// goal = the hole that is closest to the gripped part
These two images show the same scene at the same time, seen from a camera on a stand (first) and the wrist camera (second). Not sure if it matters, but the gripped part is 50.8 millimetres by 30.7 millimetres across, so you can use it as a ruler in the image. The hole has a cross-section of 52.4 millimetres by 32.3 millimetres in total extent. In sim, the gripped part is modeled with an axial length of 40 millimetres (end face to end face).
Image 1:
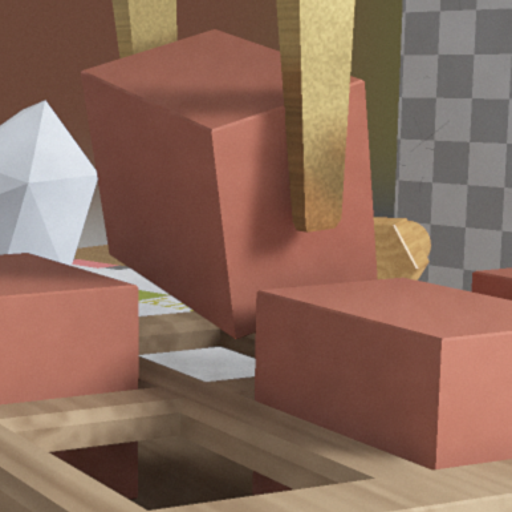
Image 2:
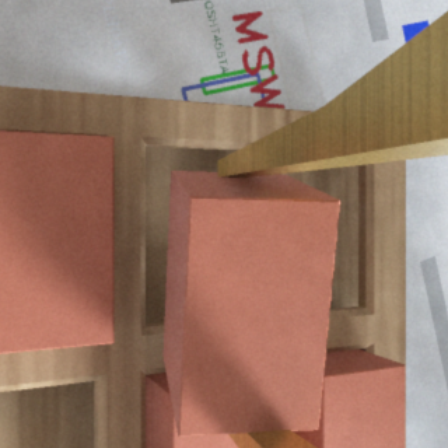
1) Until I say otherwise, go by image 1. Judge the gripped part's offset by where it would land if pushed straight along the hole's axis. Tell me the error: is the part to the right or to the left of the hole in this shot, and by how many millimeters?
To the right, 3.8 millimeters
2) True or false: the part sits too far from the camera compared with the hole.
False
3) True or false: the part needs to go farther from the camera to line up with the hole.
True
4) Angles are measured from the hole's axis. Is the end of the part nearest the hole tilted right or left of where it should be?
right
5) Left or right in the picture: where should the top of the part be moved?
Right
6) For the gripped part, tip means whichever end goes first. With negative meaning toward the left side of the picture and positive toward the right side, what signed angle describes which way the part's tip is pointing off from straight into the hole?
+7°
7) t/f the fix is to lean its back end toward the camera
false
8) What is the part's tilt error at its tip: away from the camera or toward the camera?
The tip is off by 17° away from the camera.
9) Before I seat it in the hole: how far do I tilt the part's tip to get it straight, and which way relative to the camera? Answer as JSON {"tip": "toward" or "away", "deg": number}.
{"tip": "toward", "deg": 17}
